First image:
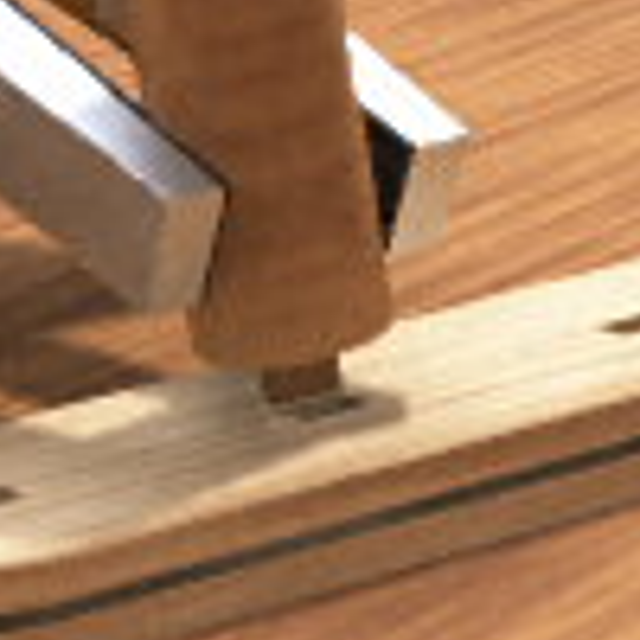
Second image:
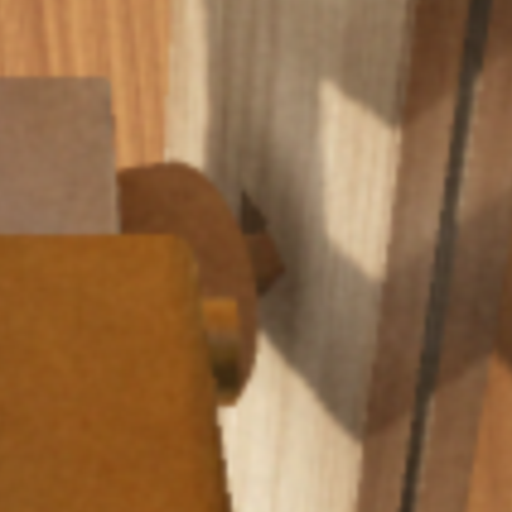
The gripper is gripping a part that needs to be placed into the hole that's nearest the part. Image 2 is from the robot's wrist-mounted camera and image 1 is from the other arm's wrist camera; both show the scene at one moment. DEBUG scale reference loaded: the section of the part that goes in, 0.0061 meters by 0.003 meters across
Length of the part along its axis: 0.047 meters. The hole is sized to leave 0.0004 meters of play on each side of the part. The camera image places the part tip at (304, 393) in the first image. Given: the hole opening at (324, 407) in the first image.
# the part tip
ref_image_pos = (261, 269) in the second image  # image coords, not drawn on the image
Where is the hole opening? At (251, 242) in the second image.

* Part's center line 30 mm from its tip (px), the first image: (240, 46)
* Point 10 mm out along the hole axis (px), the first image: (321, 290)
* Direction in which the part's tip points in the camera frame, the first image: [0.23, 0.93, 0.30]
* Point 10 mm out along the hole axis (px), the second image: (116, 278)
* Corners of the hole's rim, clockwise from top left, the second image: (241, 187), (267, 221), (260, 298), (236, 263)
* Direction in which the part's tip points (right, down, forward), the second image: [0.90, -0.10, 0.42]
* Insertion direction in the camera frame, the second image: [0.93, -0.19, 0.31]
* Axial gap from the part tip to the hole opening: 1 mm
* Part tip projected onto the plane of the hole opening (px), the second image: (269, 267)
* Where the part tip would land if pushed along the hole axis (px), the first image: (304, 400)
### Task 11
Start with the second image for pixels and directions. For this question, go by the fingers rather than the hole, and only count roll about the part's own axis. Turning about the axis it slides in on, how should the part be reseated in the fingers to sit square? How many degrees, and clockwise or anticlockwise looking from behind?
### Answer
26 degrees anticlockwise
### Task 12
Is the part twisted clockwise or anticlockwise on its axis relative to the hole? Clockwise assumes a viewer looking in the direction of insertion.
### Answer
Clockwise
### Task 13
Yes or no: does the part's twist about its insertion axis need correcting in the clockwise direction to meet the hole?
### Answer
No
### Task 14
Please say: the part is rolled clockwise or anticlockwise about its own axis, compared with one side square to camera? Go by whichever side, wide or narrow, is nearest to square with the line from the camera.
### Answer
Anticlockwise
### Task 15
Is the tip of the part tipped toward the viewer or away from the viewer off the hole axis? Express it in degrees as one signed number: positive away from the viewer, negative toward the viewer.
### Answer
8
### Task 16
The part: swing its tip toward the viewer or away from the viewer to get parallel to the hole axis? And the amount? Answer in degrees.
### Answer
Toward, 8°
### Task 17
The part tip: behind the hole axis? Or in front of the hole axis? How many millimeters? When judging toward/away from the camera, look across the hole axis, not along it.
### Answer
In front, 2 mm
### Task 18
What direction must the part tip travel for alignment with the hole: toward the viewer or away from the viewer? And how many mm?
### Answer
Away, 2 mm
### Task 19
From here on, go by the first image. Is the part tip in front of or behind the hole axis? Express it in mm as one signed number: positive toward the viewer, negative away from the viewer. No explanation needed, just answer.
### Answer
-2
